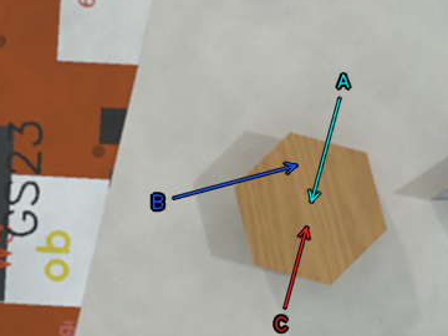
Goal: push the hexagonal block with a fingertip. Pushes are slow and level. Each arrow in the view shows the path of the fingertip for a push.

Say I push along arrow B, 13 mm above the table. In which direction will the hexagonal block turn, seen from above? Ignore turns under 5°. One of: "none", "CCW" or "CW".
CW
